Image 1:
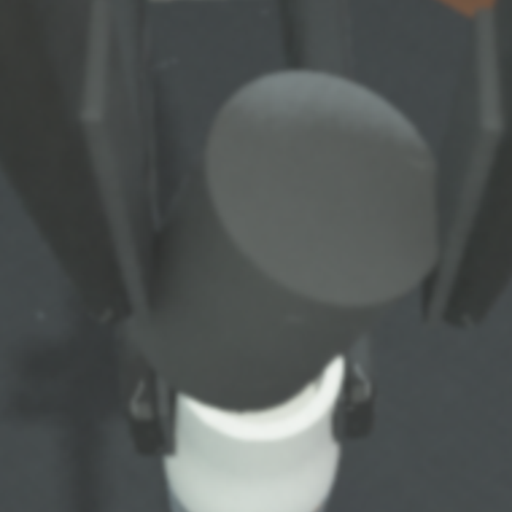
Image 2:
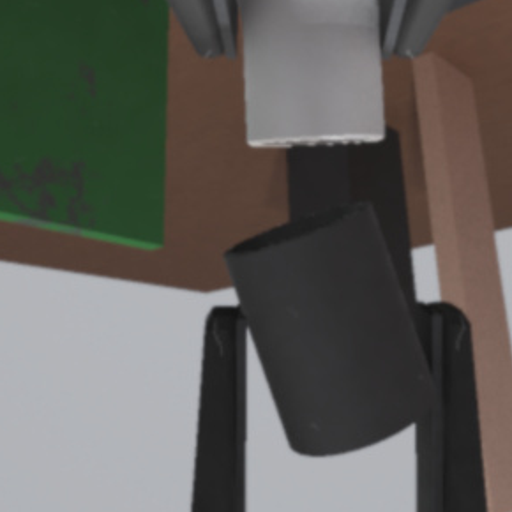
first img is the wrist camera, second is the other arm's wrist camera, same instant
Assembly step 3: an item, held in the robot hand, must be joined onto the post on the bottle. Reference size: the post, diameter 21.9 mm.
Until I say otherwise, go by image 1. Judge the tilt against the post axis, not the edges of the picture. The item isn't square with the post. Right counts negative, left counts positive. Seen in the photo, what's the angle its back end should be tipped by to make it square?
17°
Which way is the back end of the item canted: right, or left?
It's canted right.
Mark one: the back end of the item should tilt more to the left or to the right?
left
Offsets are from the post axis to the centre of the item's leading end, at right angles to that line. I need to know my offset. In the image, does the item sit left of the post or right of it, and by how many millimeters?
Left of it, 3.7 mm
